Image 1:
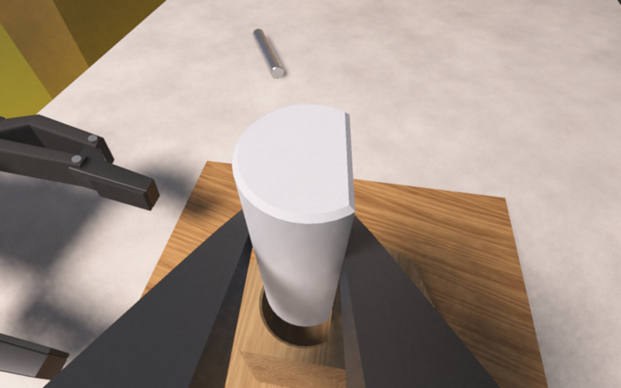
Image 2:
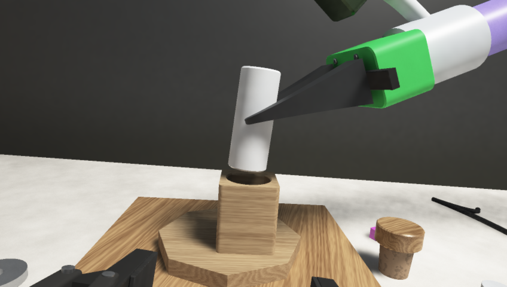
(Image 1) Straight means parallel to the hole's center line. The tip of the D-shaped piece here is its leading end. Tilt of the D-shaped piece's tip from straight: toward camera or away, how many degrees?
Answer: Away, 5°

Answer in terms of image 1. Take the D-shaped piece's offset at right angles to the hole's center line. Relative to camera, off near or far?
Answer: Far

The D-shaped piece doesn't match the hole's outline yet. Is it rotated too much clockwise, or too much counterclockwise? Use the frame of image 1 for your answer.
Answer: It's rotated too much counterclockwise.
